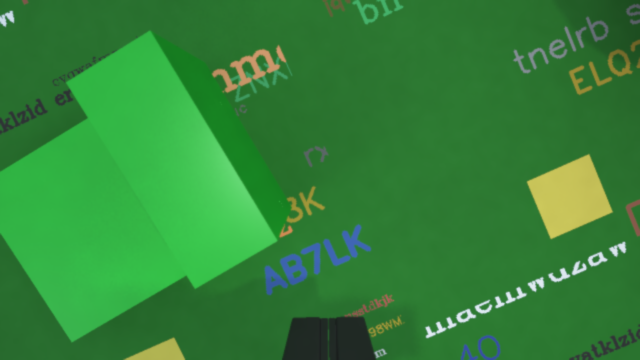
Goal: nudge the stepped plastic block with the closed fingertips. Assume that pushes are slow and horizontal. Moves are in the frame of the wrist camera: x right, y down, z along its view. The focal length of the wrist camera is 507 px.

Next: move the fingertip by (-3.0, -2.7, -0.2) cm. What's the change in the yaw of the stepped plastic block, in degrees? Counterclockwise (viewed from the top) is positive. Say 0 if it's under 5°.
0

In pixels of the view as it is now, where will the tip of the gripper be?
(220, 237)

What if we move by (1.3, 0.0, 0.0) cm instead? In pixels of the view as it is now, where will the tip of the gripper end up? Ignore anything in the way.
(375, 331)

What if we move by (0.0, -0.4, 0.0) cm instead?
(328, 315)
